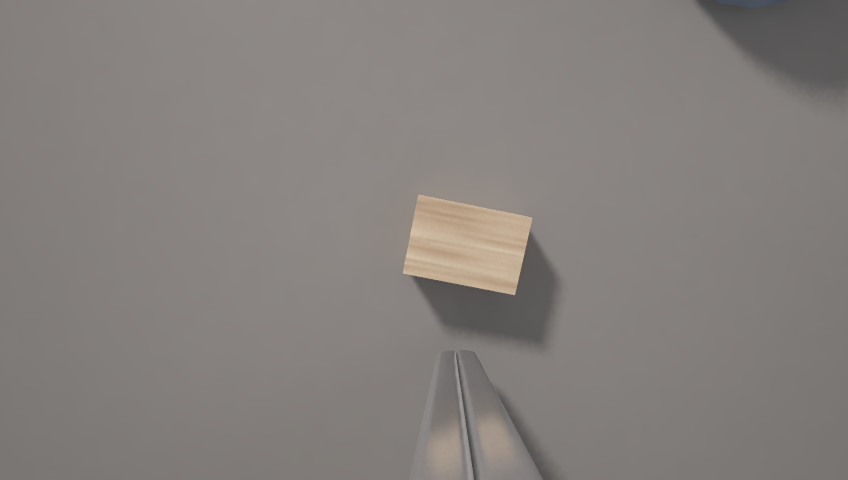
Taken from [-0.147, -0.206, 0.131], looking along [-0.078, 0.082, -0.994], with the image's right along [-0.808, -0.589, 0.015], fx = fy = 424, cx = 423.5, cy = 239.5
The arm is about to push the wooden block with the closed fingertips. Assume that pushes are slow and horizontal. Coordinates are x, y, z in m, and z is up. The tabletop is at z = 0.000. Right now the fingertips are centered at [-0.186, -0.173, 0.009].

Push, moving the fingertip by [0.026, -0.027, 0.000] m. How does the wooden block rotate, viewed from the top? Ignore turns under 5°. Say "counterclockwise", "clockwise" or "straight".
clockwise

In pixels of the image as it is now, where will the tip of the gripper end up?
[437, 235]

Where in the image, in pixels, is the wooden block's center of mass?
[464, 242]

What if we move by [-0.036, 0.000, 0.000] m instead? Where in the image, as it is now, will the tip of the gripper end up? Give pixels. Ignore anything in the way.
[549, 423]

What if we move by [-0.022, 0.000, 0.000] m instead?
[514, 398]
